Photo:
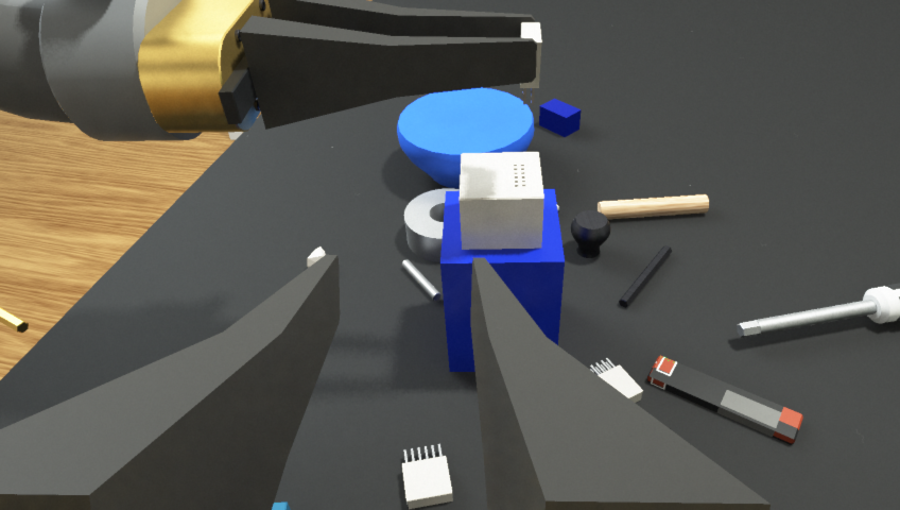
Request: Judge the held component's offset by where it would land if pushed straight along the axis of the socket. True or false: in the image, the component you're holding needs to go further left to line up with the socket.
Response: True

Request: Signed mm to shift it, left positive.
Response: 3 mm
